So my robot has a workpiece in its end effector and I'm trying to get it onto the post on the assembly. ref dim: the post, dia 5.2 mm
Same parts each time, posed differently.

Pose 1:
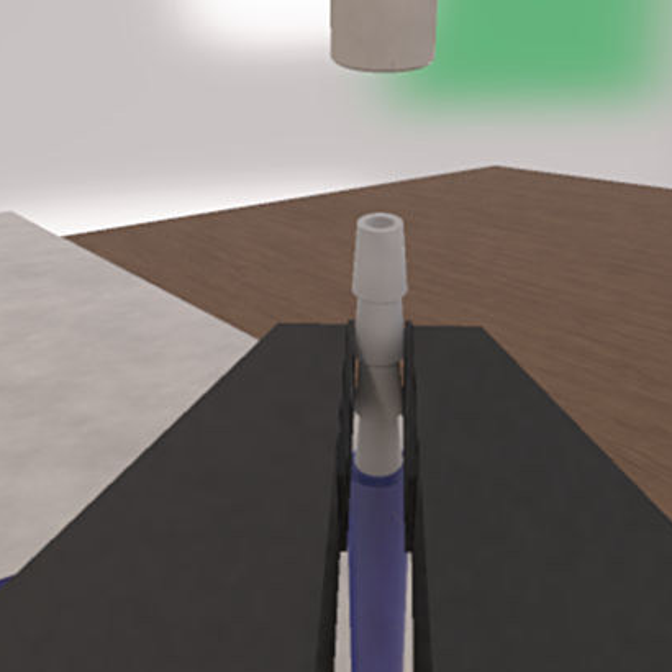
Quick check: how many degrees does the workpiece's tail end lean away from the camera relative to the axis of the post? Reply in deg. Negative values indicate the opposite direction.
0
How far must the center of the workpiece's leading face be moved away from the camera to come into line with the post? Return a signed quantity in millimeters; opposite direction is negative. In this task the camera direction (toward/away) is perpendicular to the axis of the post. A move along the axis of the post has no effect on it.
0
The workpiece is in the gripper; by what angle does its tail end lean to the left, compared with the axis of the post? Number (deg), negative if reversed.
0
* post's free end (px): (380, 222)
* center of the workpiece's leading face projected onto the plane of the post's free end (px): (381, 221)
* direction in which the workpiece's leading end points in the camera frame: [-0.01, 0.80, 0.61]

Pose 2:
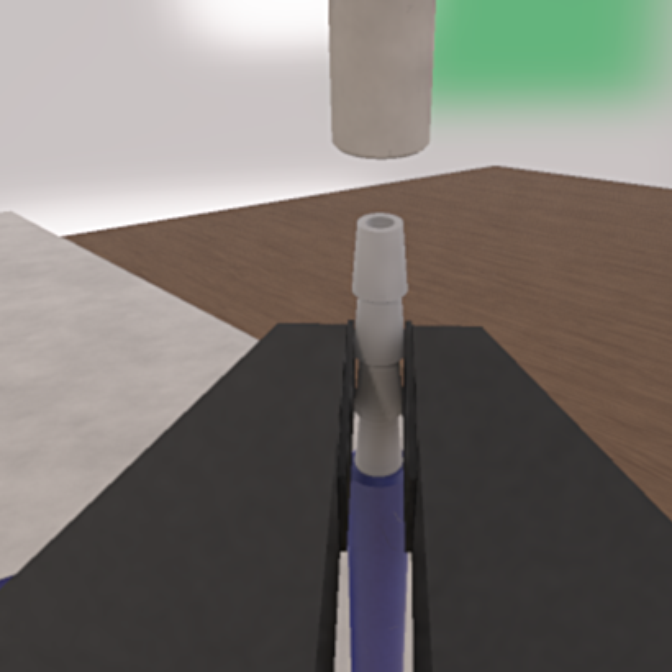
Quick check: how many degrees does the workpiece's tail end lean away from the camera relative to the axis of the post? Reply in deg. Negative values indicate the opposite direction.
0
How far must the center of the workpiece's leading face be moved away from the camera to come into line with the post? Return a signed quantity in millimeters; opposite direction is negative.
0
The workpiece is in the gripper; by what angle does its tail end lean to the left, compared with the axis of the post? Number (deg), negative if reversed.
0
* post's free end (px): (380, 222)
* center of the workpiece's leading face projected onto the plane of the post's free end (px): (380, 222)
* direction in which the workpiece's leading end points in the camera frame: [0.00, 0.80, 0.60]

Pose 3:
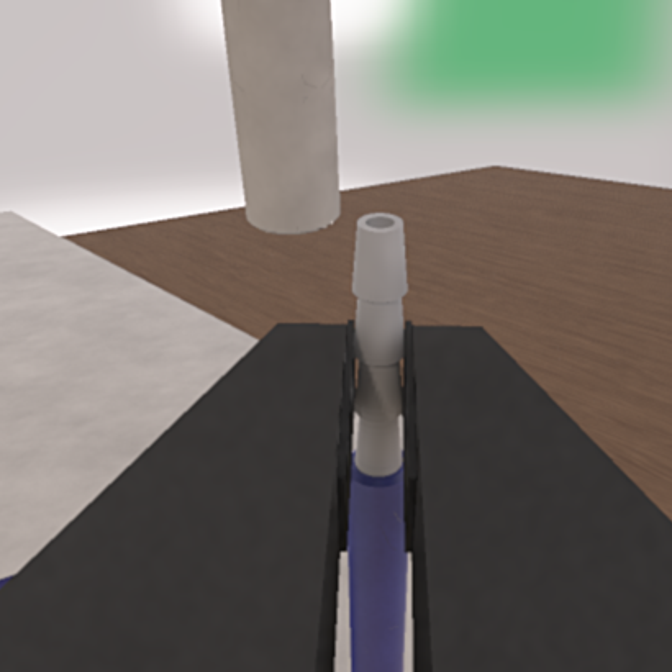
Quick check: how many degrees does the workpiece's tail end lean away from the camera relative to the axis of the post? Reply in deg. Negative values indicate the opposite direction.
-1
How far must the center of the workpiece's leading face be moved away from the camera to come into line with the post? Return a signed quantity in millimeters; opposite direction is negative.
+1
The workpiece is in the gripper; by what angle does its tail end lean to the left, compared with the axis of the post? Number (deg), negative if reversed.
+1
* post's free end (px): (380, 222)
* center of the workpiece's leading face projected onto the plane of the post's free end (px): (294, 226)
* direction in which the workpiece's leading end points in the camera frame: [0.01, 0.78, 0.62]

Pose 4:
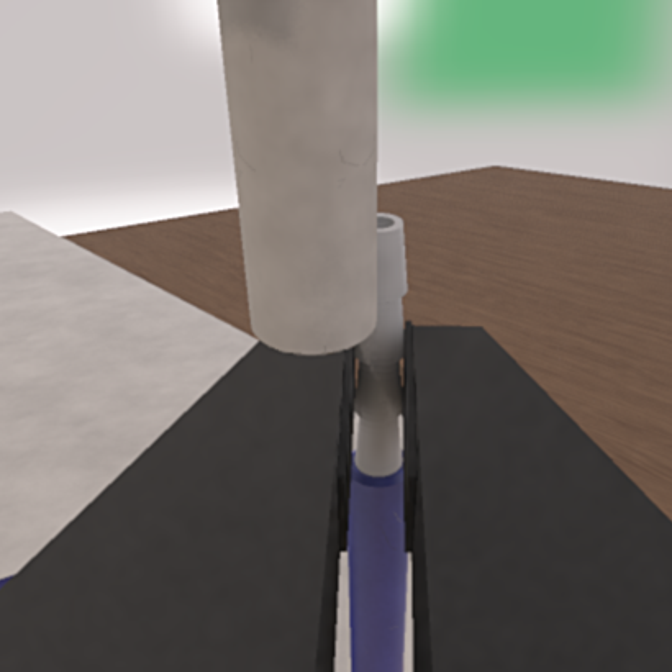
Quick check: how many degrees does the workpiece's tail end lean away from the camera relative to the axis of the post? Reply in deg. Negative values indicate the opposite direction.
0
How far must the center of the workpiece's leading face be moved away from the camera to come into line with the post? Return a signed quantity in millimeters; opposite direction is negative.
+21
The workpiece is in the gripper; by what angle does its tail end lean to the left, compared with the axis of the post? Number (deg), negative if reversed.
0
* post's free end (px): (380, 222)
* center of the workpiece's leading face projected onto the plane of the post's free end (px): (315, 352)
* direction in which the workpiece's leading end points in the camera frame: [0.00, 0.80, 0.60]

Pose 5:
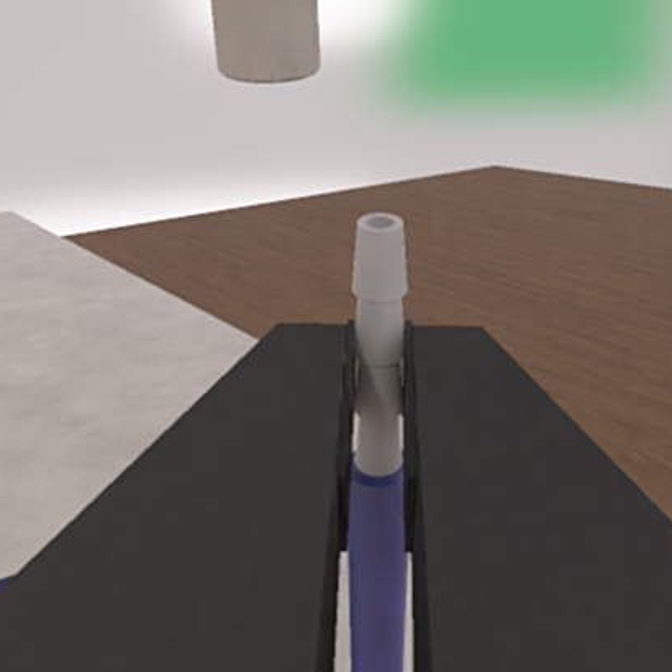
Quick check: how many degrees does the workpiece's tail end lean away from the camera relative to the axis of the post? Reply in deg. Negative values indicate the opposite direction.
0
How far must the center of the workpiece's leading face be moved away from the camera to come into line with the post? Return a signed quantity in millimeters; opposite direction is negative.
-1
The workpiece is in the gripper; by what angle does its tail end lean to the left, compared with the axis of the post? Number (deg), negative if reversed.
0
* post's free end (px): (380, 222)
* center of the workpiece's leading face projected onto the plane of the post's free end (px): (280, 219)
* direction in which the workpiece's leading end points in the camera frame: [0.00, 0.80, 0.60]
